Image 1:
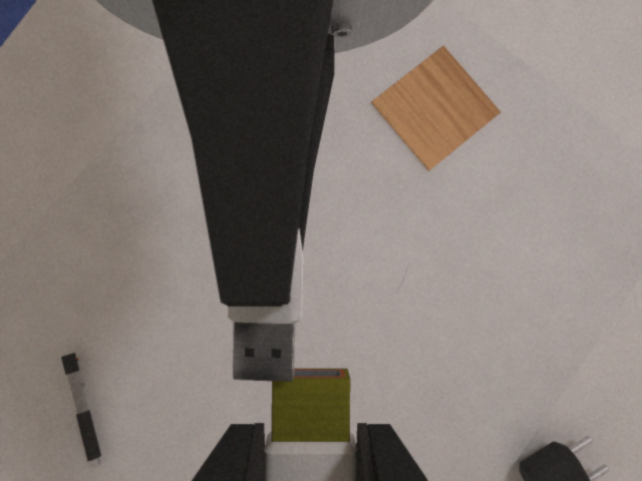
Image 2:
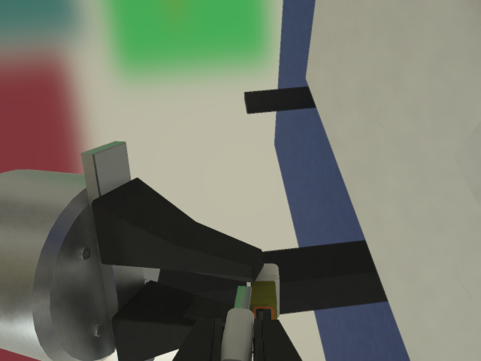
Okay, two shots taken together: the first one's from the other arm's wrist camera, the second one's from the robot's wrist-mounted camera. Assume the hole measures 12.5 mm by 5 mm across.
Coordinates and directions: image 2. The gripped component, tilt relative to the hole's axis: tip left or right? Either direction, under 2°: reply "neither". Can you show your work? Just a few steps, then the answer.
Tip at (244, 301)
20 mm back along its center line: (237, 348)
If it were straight, that would be at (242, 347)
The difference has a component of 4.3 px left
At about 3.68 px/mm, that's 4.3 / 3.68 = 1.2 mm
Its rear end leans asin(1.2 / 20) = 3° that way, so its tip points right
=> right
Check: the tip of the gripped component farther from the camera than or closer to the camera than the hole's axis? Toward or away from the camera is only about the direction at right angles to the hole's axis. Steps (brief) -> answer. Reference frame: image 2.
Image 2: tip at (244, 301), hole at (263, 324)
Image 1: tip at (263, 377), hole at (311, 373)
Let g be the gap along the axis, d the offset away from image 2's camera, and s the offset to the right in image 2
s ≈ -6.4 mm
In image 2 it looks -6.9 mm out along the axis: 0.63 g + 0.77 d + 0.03 s = -6.9
In image 1 it looks -0.8 mm out along the axis: 0.97 g - 0.01 d + 0.26 s = -0.8
Solving: g = 0.8 mm, d = -9.4 mm
=> closer
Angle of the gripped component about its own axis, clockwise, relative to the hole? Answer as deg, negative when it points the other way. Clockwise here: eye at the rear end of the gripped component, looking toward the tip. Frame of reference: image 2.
+3
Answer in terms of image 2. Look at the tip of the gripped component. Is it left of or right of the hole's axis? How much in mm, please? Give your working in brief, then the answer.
Tip at (244, 301), hole at (263, 324)
Gap along the axis ≈ 0.8 mm
Pushed straight in, it lands at (244, 300)
Its miss has a component of 19.5 px left
Scale that way ≈ 3.07 px/mm
Offset = 19.5 / 3.07 = 6.4 mm
=> 6.4 mm left
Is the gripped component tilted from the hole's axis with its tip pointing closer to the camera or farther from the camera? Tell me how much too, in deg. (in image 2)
1° closer
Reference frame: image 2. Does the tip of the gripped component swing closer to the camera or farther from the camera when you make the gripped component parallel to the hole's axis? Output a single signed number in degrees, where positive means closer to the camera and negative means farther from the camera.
-1
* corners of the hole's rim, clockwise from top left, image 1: (282, 370), (339, 370), (341, 376), (281, 376)
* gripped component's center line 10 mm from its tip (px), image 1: (264, 328)
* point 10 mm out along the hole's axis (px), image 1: (311, 326)
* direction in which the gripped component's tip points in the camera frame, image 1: [-0.03, 1.00, 0.07]
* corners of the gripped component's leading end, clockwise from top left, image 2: (237, 285), (252, 286), (251, 317), (237, 316)
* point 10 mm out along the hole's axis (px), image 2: (264, 346)
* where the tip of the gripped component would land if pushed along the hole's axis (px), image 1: (263, 381)
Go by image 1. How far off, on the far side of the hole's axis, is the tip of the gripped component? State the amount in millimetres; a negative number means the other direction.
-5.6
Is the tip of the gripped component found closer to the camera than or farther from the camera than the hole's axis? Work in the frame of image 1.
closer
